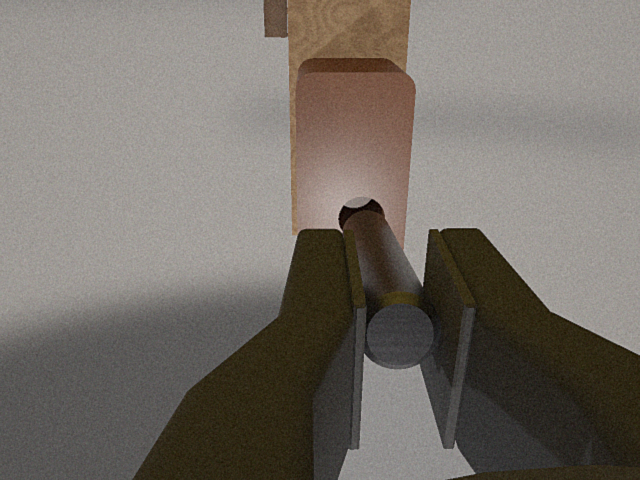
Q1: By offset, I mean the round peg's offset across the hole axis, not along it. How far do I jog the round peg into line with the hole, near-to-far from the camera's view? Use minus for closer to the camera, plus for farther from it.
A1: +0.9 mm
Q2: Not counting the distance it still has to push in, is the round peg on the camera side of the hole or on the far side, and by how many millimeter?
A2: On the camera side, 0.9 mm.
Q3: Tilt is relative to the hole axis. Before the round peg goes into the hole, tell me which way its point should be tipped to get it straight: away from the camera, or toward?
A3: Toward
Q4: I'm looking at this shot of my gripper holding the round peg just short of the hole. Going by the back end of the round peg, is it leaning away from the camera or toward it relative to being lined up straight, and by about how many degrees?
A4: Toward the camera, 11°
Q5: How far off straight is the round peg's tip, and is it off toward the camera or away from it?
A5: 11°, away from the camera
